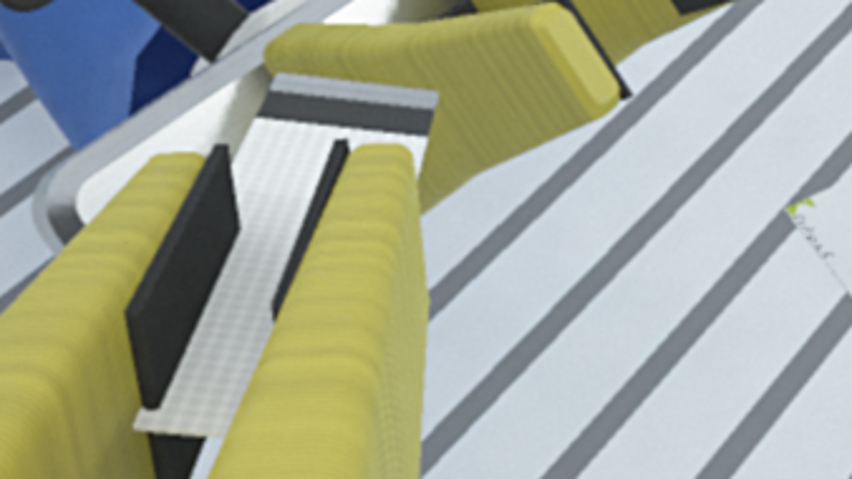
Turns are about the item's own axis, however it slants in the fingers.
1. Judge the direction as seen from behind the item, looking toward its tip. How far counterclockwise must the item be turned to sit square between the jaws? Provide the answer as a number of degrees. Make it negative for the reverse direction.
10

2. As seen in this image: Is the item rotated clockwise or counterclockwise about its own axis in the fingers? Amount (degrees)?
10° clockwise
